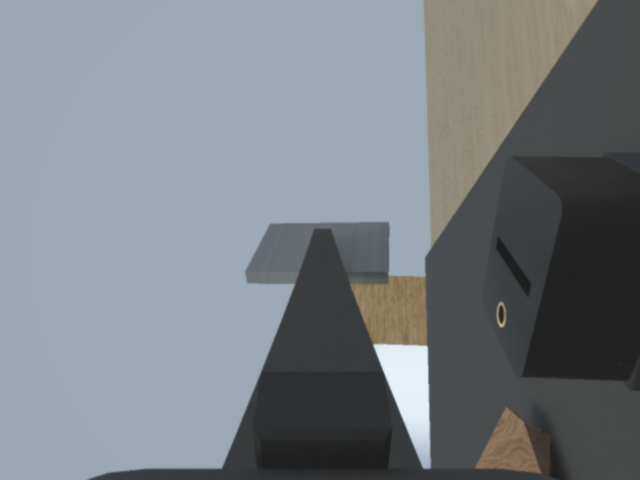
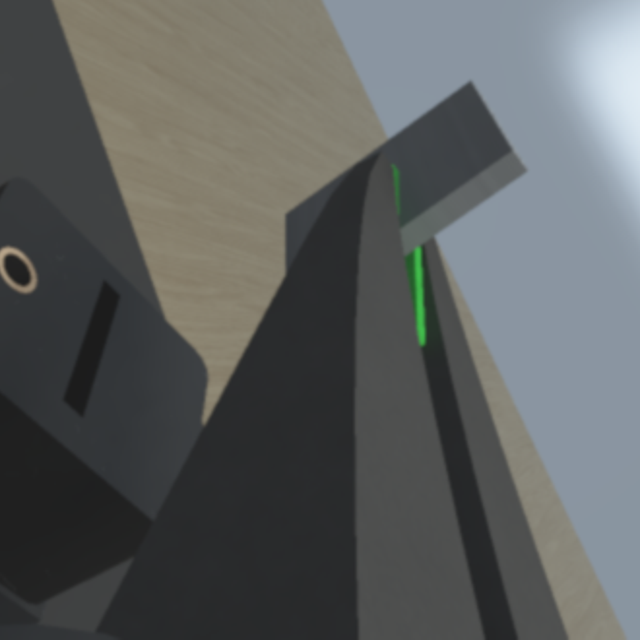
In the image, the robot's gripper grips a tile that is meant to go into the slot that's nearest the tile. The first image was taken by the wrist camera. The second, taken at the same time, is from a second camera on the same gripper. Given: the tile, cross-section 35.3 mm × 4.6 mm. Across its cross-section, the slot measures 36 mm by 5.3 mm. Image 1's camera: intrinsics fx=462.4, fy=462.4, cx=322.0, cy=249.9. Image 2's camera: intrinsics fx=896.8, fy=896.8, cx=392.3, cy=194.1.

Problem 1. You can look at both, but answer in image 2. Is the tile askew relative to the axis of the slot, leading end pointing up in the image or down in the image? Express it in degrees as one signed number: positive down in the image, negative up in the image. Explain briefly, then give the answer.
Leading end at [292, 265]
30 mm back along its center line: [424, 172]
If it were straight, that would be at [432, 187]
The difference has a component of 17.2 px up in the image
At about 5.61 px/mm, that's 17.2 / 5.61 = 3.1 mm
Its rear end leans asin(3.1 / 30) = 6° that way, so its leading end points down in the image
Answer: 6
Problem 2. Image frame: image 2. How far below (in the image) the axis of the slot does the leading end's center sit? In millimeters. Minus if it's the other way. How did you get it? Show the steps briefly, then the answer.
Leading end at [292, 265], slot at [94, 343]
Gap along the axis ≈ 42.8 mm
Pushed straight in, it lands at [110, 367]
Its miss has a component of 28.7 px down in the image
Scale that way ≈ 5.15 px/mm
Offset = 28.7 / 5.15 = 5.6 mm
Answer: 5.6
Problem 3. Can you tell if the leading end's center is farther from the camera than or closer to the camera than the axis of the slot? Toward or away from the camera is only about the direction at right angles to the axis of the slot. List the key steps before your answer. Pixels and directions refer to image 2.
Image 2: leading end at [292, 265], slot at [94, 343]
Image 1: leading end at [388, 250], slot at [511, 264]
Let g be the gap along the axis, d the offset away from image 2's camera, and s the offset downward in image 2
s ≈ 5.6 mm
In image 2 it looks 36.4 mm out along the axis: 0.84 g + 0.54 d - 0.01 s = 36.4
In image 1 it looks -3.6 mm across the axis (down is positive): -0.83 d - 0.56 s = -3.6
Solving: g = 43.0 mm, d = 0.6 mm
Answer: farther
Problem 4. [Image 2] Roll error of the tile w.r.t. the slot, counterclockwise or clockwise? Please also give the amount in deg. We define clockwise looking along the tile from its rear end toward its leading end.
clockwise, 3°
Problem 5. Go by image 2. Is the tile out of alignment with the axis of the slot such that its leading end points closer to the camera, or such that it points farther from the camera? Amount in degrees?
closer, 2°
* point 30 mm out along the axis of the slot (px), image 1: [424, 261]
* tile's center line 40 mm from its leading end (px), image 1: [275, 250]
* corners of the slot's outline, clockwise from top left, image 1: [497, 235], [531, 283], [528, 298], [495, 248]
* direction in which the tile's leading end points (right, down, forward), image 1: [0.99, 0.00, -0.15]
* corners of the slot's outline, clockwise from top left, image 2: [104, 278], [120, 295], [83, 418], [62, 400]
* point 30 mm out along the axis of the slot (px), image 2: [219, 271]
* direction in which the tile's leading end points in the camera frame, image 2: [-0.80, 0.57, 0.17]
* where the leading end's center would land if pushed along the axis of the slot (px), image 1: [516, 253]
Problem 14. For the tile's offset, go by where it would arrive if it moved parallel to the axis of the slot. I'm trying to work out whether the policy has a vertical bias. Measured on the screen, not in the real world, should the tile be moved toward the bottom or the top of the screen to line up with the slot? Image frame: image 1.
Bottom
